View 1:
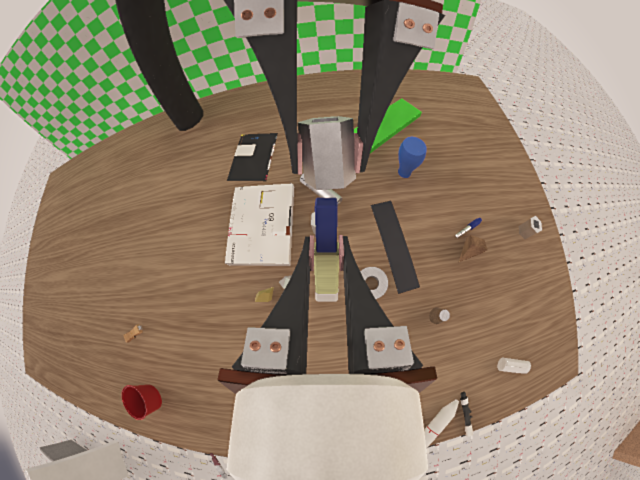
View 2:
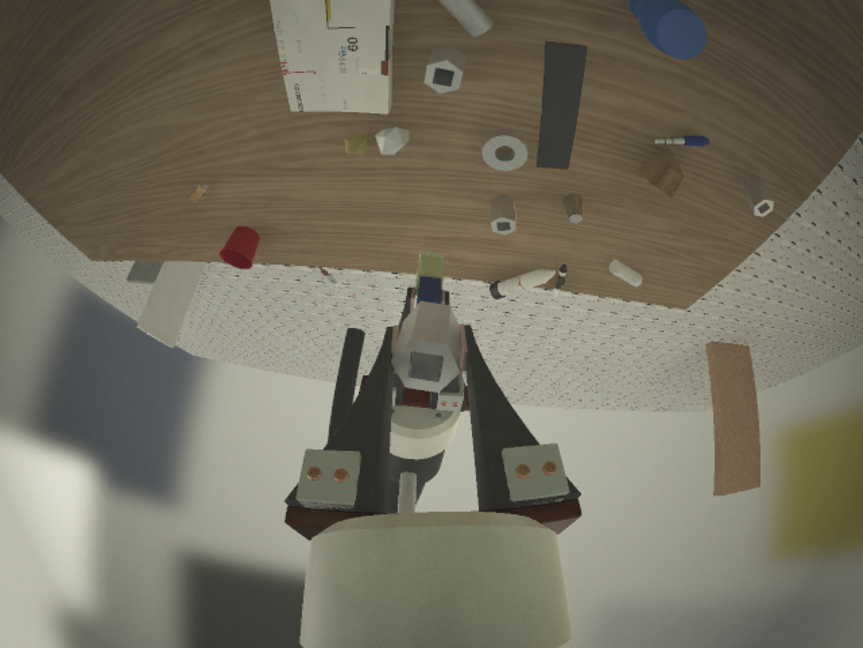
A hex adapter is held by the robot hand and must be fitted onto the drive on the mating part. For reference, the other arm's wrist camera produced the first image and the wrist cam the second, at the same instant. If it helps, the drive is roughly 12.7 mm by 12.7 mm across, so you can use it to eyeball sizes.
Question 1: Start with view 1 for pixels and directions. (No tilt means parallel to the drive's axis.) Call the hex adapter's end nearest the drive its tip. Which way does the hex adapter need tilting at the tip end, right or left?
Left
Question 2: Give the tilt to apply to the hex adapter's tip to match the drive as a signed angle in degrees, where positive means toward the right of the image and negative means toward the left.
-4°
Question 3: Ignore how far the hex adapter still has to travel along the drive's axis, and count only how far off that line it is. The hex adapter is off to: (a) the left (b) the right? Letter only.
b
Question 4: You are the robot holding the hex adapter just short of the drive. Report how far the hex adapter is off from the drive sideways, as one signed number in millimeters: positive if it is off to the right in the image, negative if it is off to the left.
+2.4 mm
